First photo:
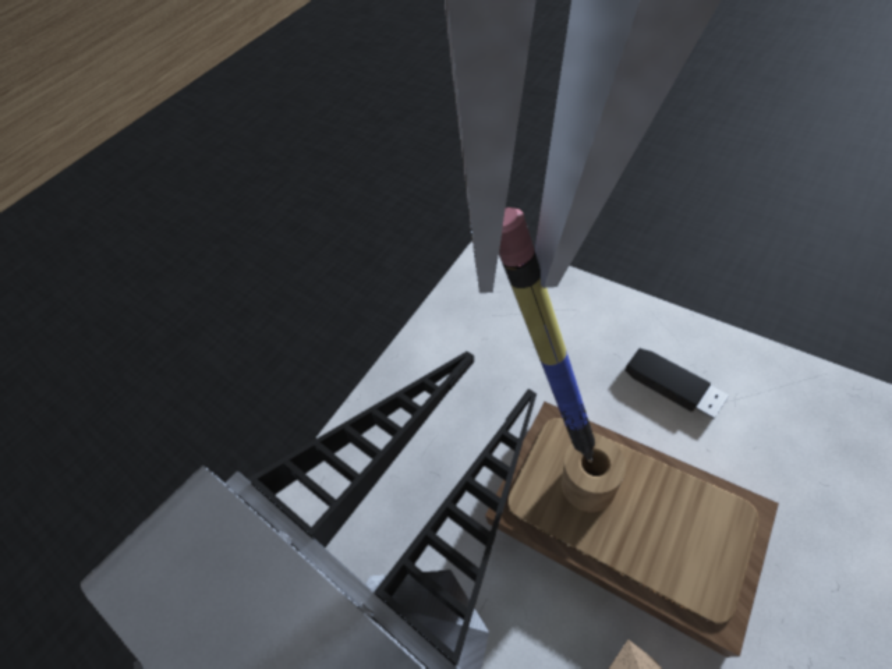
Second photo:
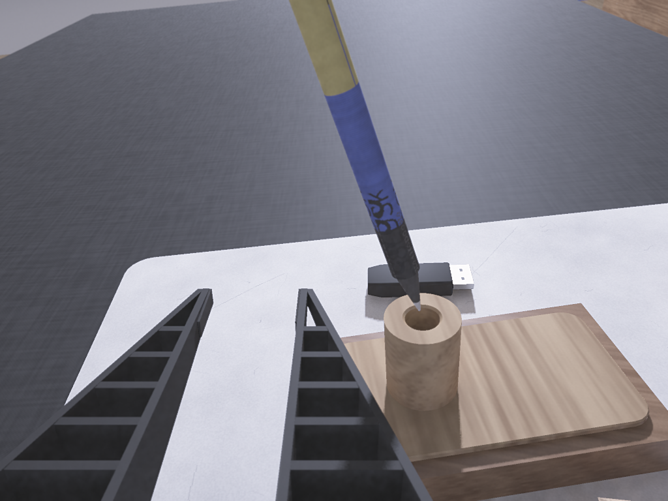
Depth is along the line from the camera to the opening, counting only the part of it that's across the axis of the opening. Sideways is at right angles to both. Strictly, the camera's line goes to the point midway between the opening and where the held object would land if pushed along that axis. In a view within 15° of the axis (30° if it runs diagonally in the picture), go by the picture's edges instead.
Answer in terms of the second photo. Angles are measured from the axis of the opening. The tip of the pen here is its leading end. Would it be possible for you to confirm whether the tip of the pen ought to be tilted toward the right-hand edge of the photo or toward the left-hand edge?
It ought to be tilted toward the left-hand edge.
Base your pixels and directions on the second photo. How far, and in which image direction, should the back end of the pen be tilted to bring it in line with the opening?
14.4° to the right
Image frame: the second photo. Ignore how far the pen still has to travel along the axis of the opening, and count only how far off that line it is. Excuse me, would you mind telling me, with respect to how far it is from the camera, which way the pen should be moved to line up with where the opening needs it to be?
Farther from the camera
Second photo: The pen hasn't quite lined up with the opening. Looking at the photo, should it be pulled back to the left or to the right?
It should be pulled back to the right.
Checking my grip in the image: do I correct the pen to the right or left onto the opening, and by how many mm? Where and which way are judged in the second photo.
Right, 0.8 mm
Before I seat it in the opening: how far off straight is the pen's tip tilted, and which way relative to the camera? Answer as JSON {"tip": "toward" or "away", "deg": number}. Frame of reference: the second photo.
{"tip": "away", "deg": 3.8}
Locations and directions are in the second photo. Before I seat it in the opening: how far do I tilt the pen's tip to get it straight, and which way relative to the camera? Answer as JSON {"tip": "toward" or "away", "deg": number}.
{"tip": "toward", "deg": 3.8}
